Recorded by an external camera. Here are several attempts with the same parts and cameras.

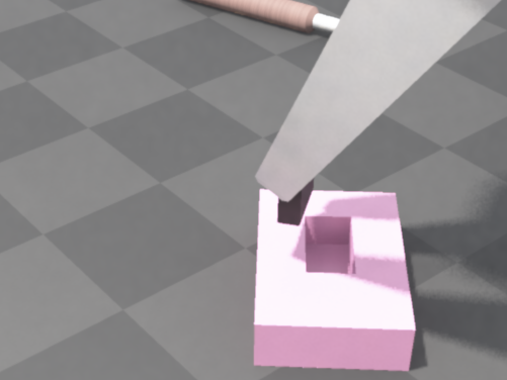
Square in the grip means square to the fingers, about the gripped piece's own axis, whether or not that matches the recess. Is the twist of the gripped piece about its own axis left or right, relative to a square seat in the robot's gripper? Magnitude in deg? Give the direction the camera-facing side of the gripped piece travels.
right, 11°
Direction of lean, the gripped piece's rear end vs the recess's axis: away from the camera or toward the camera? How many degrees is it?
away, 3°
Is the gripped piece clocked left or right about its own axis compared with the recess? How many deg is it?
left, 12°
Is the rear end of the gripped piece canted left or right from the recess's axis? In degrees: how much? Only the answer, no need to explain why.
0°

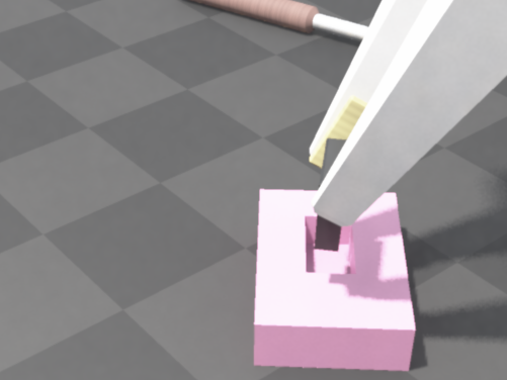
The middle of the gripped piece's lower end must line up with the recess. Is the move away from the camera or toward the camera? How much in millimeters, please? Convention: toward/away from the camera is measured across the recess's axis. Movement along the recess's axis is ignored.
away, 9.0 mm
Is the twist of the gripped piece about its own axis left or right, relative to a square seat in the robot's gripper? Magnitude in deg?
left, 7°
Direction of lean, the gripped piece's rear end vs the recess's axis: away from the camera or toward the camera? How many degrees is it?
toward, 6°
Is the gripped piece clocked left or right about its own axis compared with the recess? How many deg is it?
left, 7°
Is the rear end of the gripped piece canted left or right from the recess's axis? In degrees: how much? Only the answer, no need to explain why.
0°

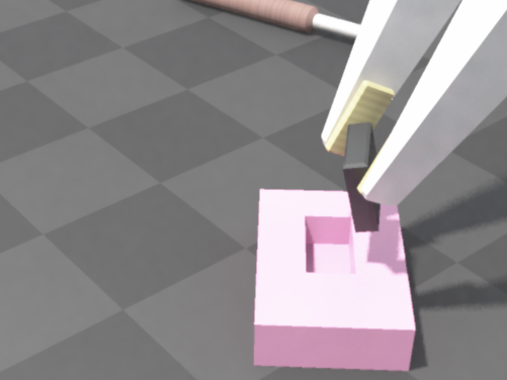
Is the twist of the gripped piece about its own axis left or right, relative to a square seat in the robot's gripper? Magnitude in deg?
left, 28°
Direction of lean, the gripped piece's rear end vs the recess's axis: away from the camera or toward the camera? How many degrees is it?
toward, 5°
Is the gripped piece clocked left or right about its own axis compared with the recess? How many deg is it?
left, 7°
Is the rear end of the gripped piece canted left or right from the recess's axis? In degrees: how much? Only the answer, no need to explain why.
left, 12°

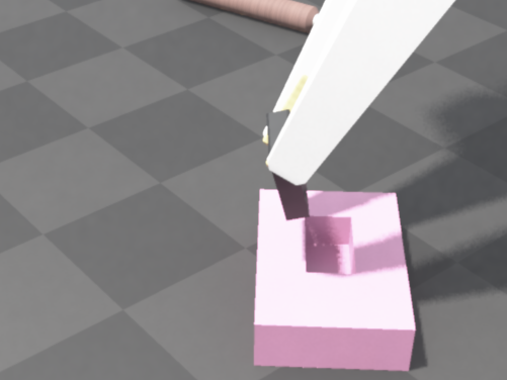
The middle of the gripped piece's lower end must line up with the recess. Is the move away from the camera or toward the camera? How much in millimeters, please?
away, 1.4 mm
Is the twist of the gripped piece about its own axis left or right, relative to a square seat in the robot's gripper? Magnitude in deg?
left, 7°
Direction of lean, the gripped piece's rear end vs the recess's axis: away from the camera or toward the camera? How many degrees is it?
toward, 10°
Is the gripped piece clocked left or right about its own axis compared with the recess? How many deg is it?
right, 2°
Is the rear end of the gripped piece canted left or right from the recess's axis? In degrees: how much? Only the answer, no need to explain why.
left, 13°

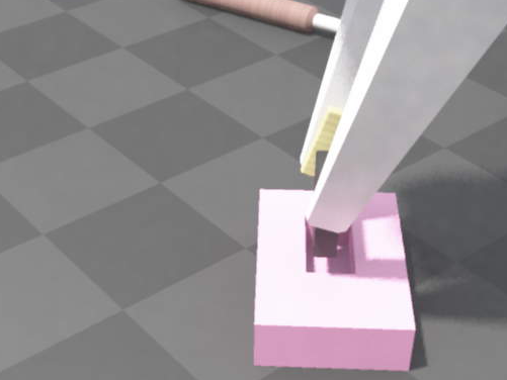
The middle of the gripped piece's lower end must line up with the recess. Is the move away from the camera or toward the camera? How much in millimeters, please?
away, 2.3 mm
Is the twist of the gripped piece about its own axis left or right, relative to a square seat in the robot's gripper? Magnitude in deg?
left, 3°
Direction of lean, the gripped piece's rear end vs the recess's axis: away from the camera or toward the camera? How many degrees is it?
0°
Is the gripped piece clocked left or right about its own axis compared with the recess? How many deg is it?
0°
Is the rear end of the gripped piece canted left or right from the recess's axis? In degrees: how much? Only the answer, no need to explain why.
0°

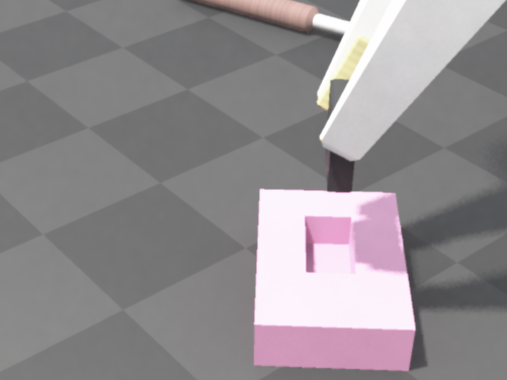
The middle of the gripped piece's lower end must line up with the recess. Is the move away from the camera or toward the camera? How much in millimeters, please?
away, 2.8 mm
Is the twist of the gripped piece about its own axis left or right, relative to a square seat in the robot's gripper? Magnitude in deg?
0°
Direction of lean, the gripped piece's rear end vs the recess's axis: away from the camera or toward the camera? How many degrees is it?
0°
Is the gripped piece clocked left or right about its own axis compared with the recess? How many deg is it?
0°
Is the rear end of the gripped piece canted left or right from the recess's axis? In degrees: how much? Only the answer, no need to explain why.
0°

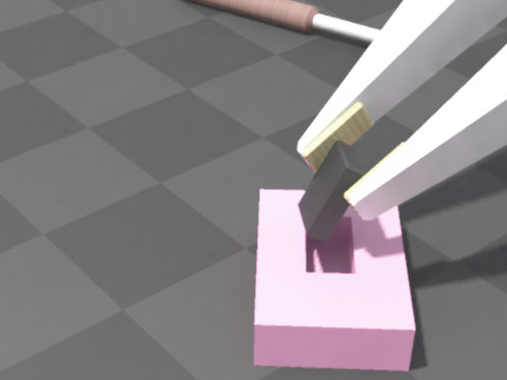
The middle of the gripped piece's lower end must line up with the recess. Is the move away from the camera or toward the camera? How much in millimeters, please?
toward, 1.5 mm
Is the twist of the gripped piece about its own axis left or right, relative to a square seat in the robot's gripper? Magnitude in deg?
left, 29°
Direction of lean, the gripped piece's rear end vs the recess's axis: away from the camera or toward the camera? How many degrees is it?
away, 15°
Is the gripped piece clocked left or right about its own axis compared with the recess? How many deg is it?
right, 4°
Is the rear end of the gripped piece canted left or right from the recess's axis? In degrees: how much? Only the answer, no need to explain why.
right, 25°

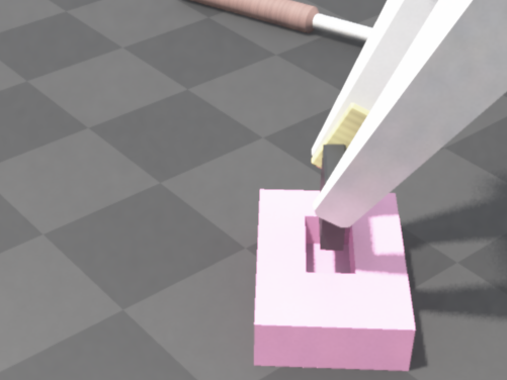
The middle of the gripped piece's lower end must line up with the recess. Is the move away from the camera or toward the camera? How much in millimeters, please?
0.0 mm
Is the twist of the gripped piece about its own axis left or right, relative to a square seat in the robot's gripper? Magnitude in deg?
0°
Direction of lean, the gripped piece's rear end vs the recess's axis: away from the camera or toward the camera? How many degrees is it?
0°
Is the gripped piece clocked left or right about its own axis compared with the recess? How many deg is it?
0°
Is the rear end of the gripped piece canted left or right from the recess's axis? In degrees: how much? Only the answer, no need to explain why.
0°
